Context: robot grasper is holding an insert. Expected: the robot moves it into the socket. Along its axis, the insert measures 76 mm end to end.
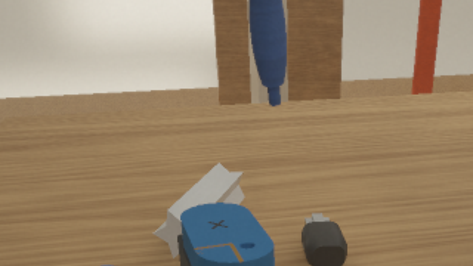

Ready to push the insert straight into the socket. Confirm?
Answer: Not yet. Swing the insert's tail end 4° right and 13° away from the camera, pivoting on its tip. Shift the insert 9.3 mm left and 27.1 mm towards the camera. Then slide it straight in.

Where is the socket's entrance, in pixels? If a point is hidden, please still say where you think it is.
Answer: [247, 245]

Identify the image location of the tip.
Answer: [275, 103]

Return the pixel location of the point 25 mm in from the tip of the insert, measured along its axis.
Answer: [266, 10]

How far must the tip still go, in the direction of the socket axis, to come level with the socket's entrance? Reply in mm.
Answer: 32.4 mm

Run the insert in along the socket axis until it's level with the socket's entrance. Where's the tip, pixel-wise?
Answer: [277, 210]

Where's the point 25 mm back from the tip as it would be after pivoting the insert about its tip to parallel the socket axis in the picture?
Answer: [273, 6]
